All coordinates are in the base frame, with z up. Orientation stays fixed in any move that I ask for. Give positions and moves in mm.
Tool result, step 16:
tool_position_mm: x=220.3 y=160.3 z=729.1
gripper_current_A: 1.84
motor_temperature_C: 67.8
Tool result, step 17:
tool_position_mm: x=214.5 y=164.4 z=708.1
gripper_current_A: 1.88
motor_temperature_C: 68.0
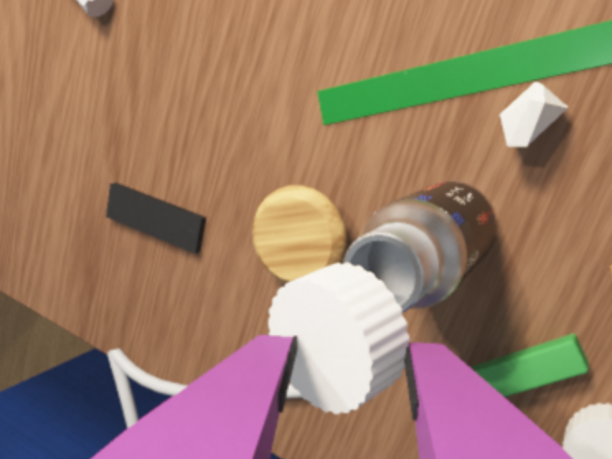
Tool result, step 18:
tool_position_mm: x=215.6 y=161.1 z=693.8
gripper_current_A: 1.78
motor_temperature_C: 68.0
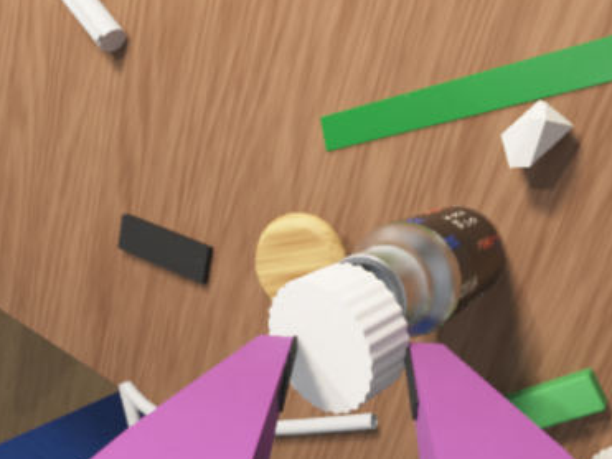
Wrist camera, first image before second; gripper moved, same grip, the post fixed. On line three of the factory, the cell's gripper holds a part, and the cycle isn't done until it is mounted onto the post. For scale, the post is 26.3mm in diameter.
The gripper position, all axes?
x=215.6 y=161.1 z=693.8
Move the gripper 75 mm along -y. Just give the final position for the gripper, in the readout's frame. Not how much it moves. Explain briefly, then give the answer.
Now at x=215.6 y=161.1 z=693.8
Move by x=0.0 y=-75.0 z=0.0
x: 215.6 + 0.0 = 215.6
y: 161.1 - 75.0 = 86.1
z: 693.8 + 0.0 = 693.8
=> x=215.6 y=86.1 z=693.8
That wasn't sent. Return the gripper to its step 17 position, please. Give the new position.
x=214.5 y=164.4 z=708.1
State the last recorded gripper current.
1.78 A
